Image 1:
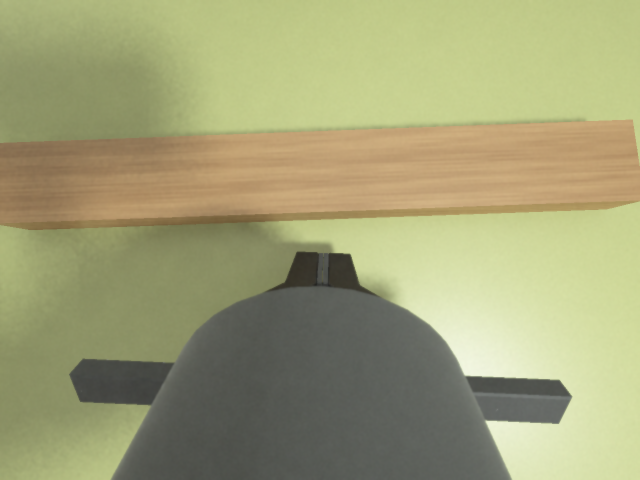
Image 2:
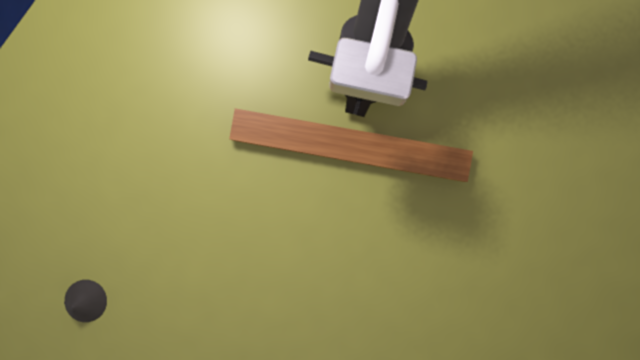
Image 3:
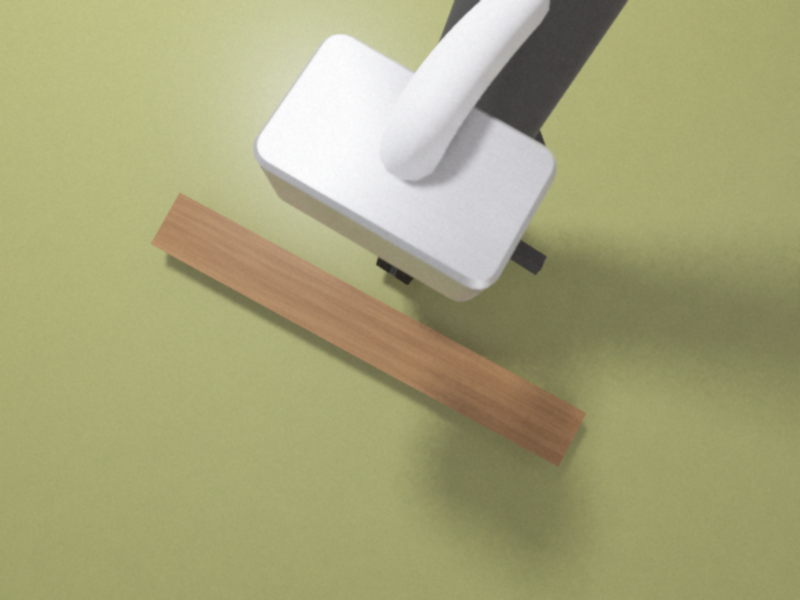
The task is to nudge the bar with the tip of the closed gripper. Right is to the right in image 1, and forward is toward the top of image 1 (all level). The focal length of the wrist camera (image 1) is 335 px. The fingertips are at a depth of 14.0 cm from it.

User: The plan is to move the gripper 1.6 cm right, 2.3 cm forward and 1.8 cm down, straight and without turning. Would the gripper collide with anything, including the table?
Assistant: Yes.
